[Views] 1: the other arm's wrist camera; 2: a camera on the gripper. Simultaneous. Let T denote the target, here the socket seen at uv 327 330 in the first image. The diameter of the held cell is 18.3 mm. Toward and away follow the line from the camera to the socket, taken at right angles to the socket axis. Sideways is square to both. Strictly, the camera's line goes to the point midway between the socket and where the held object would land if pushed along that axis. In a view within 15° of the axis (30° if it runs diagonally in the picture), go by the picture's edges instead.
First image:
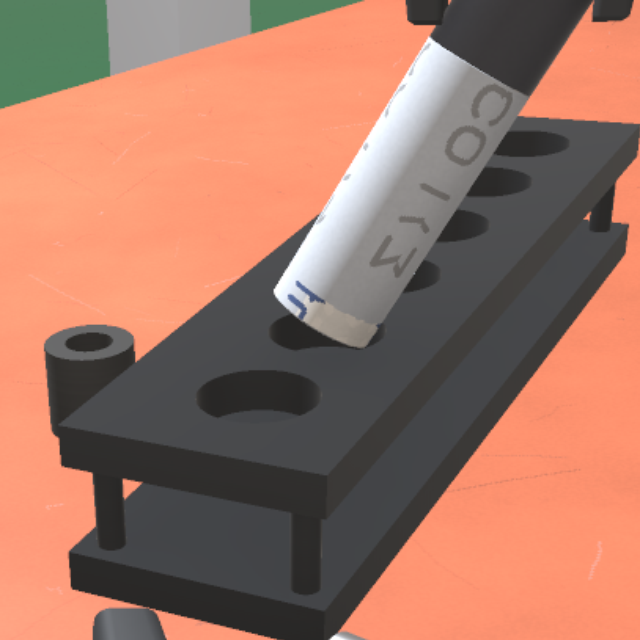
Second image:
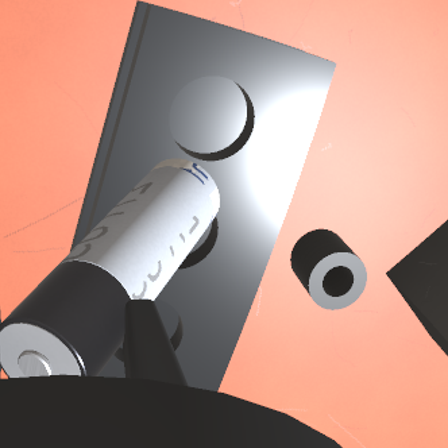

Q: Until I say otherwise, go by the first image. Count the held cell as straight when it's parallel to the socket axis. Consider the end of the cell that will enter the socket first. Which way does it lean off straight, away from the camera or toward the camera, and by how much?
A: Toward the camera, 8°

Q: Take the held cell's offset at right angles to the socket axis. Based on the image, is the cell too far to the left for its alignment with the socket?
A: Yes

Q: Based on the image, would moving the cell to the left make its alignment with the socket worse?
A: Yes

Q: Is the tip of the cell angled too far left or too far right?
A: Too far left

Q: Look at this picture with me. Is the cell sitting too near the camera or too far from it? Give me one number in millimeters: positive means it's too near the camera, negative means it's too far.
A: +12 mm

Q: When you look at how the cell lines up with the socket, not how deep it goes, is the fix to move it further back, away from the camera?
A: Yes
